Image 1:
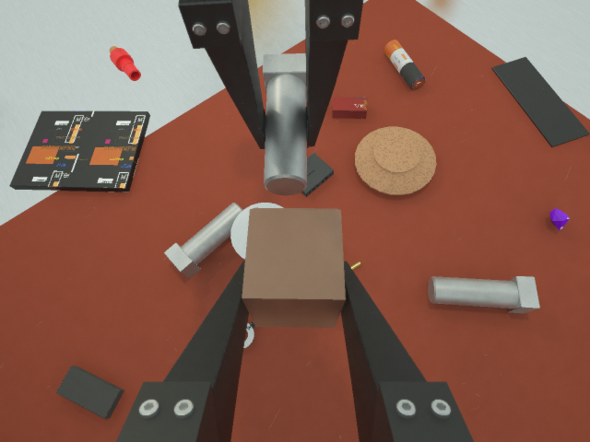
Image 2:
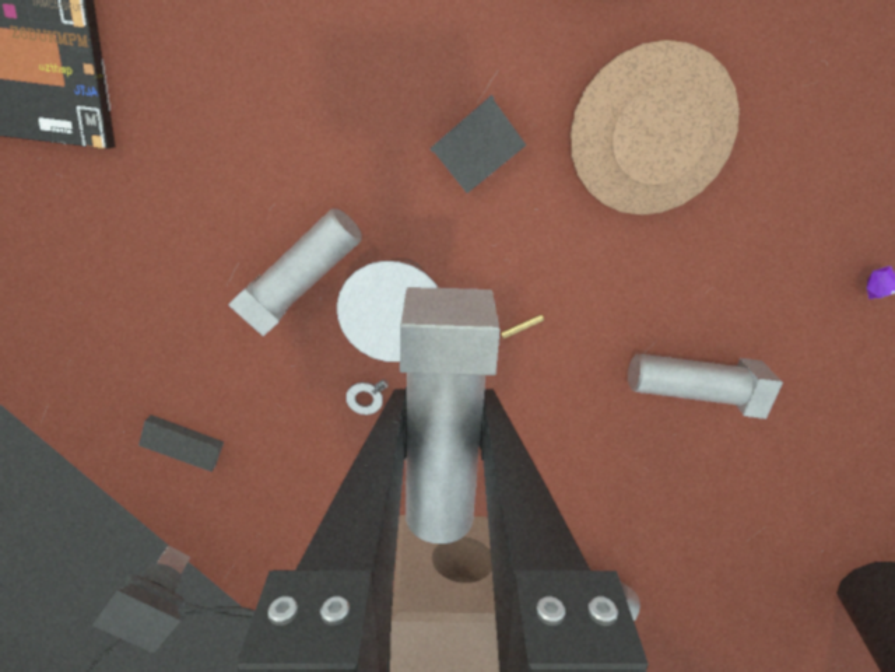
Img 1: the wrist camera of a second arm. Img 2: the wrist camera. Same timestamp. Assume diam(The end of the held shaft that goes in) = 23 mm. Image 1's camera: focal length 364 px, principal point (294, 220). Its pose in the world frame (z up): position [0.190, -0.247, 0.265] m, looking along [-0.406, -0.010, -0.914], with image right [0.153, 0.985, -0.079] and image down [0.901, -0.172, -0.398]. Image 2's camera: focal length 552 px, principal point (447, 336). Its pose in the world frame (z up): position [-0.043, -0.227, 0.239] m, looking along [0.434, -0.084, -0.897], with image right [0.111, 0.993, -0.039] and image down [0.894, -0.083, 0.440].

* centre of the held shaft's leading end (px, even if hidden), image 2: (439, 519)
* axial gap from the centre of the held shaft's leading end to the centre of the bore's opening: 23.2 mm
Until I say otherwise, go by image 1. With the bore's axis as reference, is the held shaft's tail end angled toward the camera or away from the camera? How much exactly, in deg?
toward, 6°
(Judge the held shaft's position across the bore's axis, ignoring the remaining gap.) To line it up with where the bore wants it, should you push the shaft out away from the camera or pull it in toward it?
Push out
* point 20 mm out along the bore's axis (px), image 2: (466, 514)
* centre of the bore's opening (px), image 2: (462, 558)
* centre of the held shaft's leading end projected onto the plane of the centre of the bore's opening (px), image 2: (436, 571)
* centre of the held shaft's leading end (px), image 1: (285, 187)
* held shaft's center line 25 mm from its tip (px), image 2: (442, 462)
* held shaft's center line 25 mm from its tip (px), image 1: (285, 146)
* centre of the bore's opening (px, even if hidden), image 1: (304, 232)
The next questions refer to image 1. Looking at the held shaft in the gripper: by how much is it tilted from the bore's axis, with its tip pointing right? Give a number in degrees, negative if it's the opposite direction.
1
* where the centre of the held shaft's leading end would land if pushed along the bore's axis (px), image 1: (284, 225)
